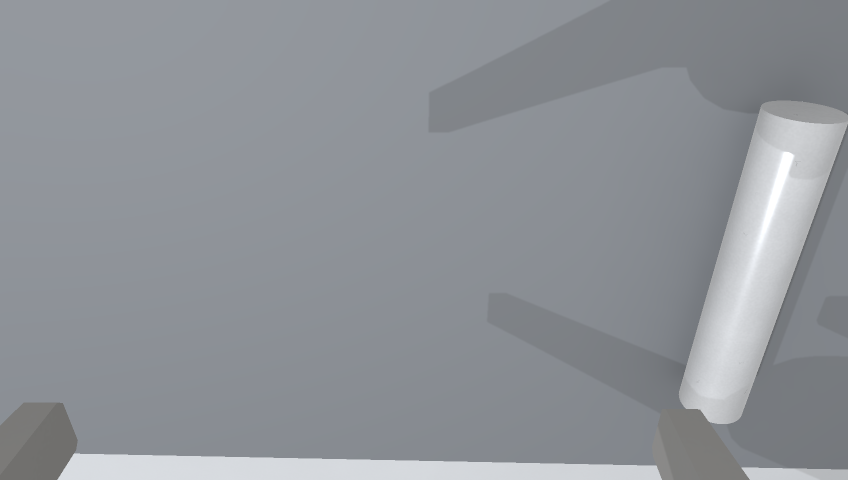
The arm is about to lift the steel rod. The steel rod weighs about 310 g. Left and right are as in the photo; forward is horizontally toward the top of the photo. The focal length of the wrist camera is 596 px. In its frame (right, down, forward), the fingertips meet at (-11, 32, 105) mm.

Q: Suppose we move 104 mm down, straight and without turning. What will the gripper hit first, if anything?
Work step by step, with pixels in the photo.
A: Path of the gripper's tip: (362, 424) to (394, 184)
Height above the table: 98 mm to -5 mm
After 99 mm, a finger hits the table at (217, 176).
Answer: The table
